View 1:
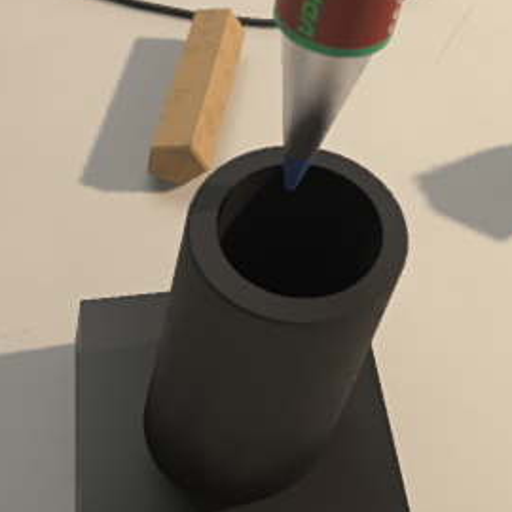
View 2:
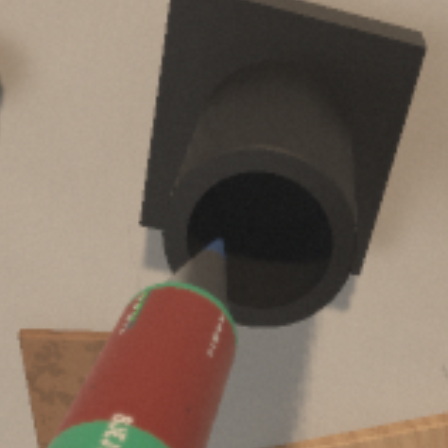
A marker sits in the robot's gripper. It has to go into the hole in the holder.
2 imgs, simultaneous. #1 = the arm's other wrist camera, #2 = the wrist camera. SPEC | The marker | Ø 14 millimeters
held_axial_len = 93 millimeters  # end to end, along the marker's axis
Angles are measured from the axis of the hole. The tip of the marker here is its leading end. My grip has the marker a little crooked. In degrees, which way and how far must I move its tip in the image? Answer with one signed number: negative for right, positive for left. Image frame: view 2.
4°

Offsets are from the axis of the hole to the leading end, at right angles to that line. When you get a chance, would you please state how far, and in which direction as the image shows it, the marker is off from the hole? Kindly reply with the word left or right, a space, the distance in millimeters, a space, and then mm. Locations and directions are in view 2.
left 5.7 mm

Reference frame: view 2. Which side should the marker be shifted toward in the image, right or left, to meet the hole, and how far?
Right, 5.7 mm
